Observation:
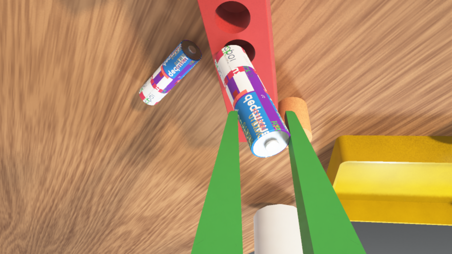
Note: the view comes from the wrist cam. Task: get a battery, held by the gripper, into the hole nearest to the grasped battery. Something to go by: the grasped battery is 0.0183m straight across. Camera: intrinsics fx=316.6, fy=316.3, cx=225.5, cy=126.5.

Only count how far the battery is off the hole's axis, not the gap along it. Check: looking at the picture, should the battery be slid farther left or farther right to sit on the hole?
Farther right

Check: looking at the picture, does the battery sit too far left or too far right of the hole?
Too far left

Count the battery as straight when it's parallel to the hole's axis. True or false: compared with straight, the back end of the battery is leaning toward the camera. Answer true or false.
true

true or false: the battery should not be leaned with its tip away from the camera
true

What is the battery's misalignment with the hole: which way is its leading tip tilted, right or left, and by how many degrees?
Left, 20 degrees

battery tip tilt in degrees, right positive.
-20

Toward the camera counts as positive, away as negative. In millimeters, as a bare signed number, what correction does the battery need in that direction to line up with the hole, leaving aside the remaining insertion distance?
2.2
